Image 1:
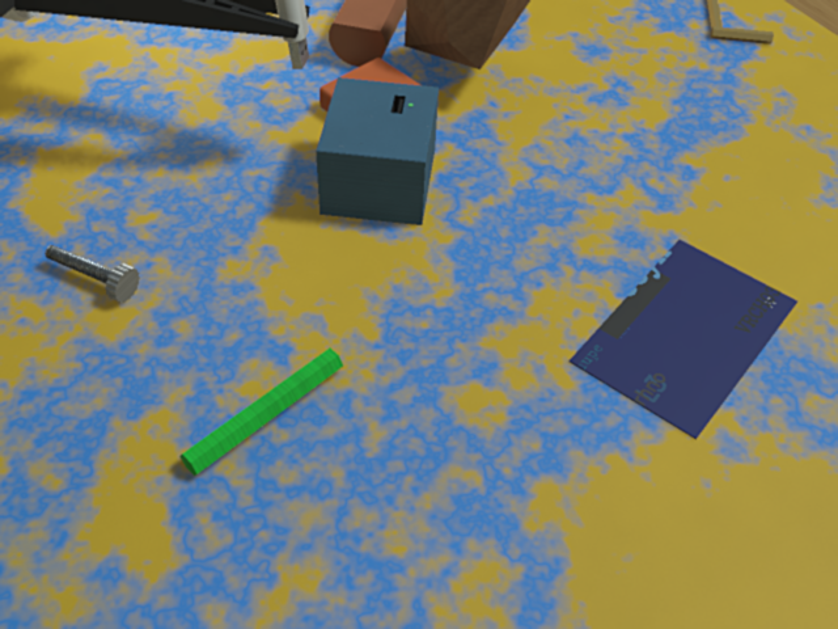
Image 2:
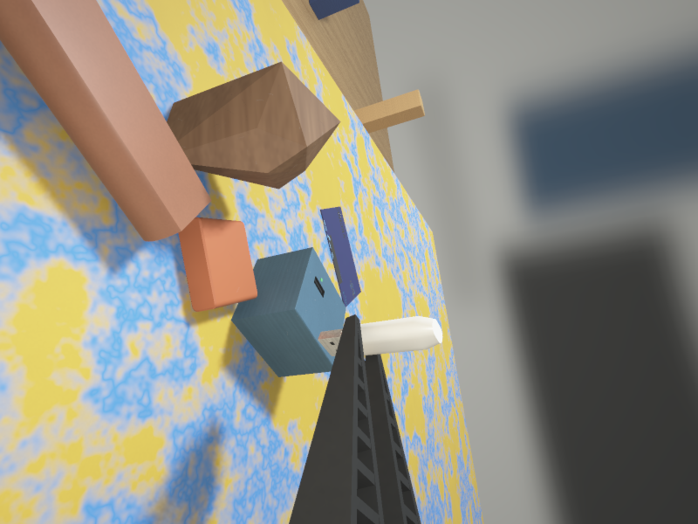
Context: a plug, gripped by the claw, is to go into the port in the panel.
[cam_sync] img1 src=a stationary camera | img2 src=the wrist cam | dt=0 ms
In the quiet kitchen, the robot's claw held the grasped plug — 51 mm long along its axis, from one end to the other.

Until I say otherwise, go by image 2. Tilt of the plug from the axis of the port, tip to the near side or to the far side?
Far side
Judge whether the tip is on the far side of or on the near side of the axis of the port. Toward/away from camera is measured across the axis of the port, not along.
Near side
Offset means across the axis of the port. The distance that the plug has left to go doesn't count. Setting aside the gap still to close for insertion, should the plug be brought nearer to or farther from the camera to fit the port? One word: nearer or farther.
farther
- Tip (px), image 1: (301, 63)
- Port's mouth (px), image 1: (398, 104)
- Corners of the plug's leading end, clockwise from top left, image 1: (299, 57), (309, 56), (302, 69), (292, 69)
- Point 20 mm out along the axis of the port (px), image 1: (399, 64)
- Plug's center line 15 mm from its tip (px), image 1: (295, 28)
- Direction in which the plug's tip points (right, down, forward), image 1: [0.09, 0.77, 0.63]
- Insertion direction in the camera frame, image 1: [-0.03, 0.65, 0.76]
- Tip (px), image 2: (326, 344)
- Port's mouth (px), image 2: (319, 287)
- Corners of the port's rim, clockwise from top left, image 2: (315, 275), (324, 291), (323, 298), (313, 282)
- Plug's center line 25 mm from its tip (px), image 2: (376, 338)
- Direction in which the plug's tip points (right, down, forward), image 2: [-0.84, 0.20, 0.50]
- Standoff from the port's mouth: 0.013 m
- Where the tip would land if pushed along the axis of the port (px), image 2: (299, 347)
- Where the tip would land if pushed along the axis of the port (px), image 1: (302, 88)
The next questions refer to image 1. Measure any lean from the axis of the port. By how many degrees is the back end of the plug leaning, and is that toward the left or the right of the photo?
6°, toward the left.
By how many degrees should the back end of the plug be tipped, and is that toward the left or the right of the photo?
6°, toward the right.
